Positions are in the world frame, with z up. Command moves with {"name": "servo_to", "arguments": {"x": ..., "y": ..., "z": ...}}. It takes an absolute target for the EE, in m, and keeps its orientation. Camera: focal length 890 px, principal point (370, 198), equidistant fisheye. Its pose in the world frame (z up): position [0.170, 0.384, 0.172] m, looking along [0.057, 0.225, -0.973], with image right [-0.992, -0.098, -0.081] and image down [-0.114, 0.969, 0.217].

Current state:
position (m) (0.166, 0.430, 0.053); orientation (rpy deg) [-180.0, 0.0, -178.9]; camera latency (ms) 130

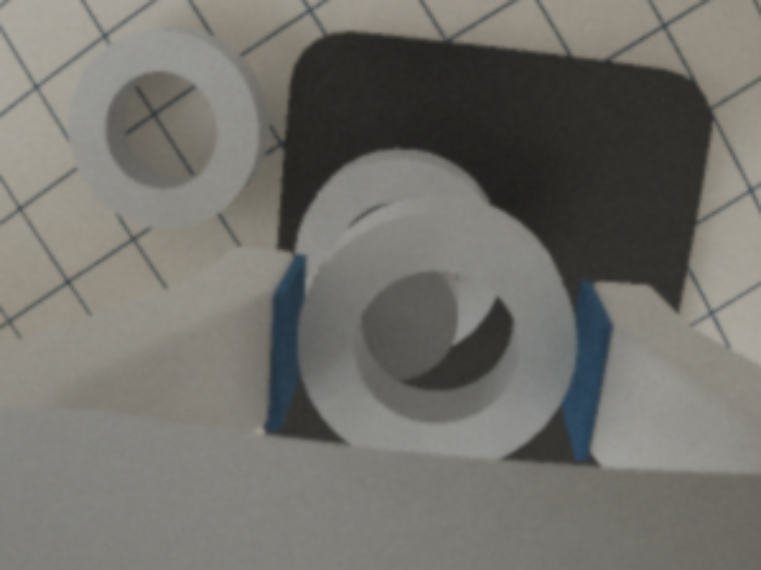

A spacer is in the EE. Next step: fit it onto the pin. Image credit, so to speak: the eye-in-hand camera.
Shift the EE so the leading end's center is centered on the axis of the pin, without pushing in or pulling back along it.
{"name": "servo_to", "arguments": {"x": 0.173, "y": 0.432, "z": 0.053}}
